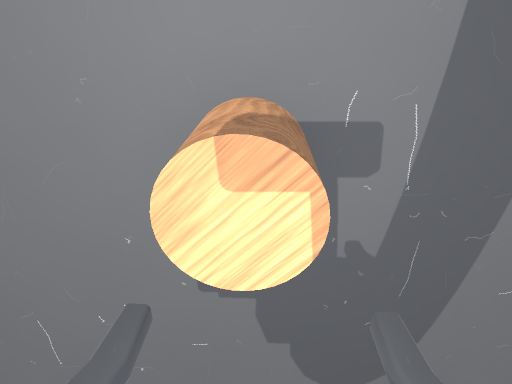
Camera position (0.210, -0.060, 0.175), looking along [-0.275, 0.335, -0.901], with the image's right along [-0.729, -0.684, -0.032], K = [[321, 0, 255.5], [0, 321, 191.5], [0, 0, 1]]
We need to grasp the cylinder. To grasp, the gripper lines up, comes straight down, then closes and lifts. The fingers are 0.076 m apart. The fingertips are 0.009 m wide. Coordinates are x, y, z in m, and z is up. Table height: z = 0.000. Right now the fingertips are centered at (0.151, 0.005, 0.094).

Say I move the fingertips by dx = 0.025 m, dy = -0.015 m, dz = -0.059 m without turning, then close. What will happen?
It's held firmly, and lifts cleanly.
